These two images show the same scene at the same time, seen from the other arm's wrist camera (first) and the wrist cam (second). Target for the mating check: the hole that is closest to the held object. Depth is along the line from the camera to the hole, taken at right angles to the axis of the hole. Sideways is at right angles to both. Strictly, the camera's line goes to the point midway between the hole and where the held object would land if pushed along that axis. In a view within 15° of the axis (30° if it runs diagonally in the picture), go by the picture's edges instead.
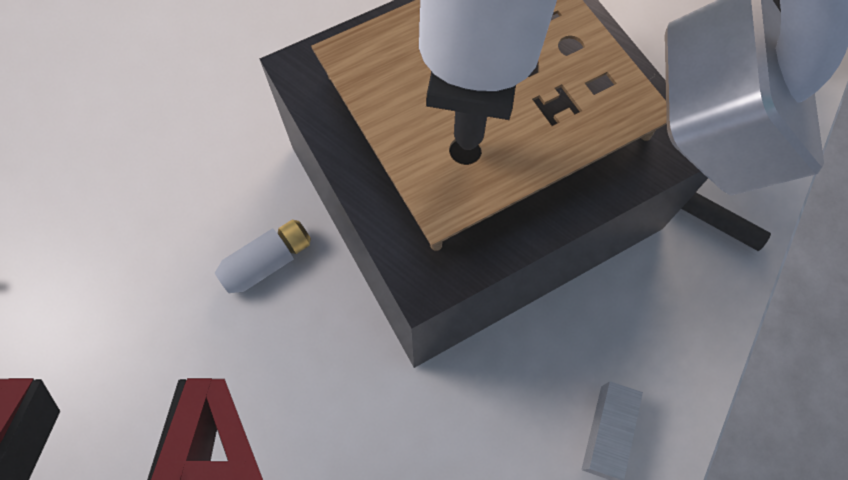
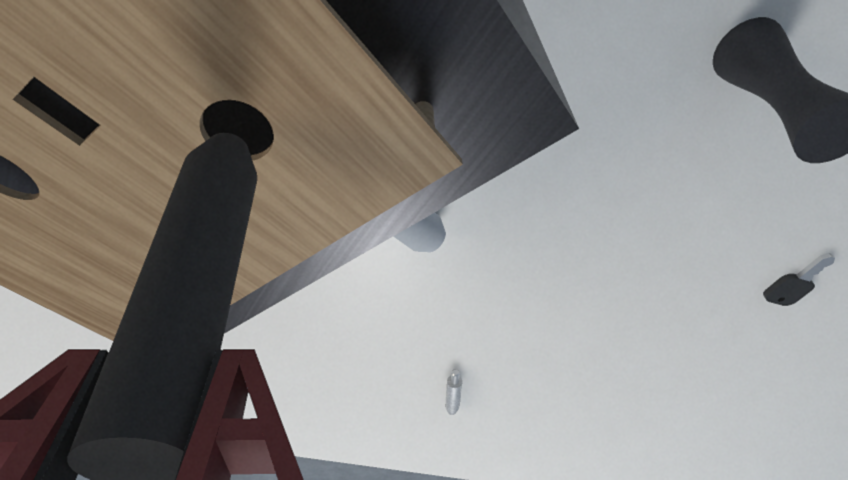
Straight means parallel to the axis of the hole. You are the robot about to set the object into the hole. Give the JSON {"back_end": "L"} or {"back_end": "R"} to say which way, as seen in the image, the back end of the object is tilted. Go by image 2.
{"back_end": "R"}
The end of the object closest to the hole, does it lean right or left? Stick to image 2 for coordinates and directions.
It leans left.
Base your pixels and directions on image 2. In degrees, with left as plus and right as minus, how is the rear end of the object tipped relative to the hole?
-3°
